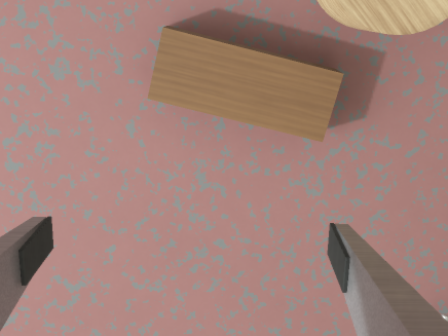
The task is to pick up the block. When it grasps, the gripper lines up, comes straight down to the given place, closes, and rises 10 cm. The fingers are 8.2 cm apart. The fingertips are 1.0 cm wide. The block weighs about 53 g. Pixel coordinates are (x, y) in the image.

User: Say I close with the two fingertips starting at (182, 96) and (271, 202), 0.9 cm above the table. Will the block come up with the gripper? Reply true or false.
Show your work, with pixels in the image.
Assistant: Way in: a finger hits the block at (172, 104).
Answer: false
